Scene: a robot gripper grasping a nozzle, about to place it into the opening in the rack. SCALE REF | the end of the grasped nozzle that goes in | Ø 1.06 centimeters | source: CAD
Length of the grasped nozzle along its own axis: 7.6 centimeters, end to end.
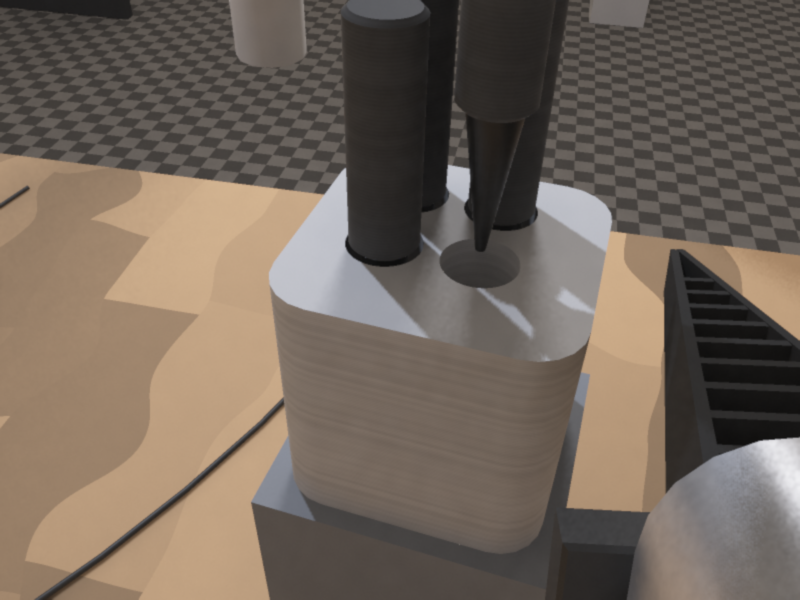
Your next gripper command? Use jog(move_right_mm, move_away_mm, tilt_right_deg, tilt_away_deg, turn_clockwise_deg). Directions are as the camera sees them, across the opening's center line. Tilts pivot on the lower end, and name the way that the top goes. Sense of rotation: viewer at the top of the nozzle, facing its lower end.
jog(0.2, -1.7, 0, 0, 0)
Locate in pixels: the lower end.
[480, 248]
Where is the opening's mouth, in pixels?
[479, 262]
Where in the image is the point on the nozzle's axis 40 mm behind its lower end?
[503, 45]
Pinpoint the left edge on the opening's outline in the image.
[439, 258]
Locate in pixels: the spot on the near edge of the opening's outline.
[477, 287]
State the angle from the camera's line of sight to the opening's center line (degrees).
53 degrees
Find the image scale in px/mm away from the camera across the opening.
3.1
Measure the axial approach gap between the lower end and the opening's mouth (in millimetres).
2.0 mm
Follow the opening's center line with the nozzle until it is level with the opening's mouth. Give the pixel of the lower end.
[479, 257]
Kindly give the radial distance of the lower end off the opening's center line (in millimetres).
1.7 mm
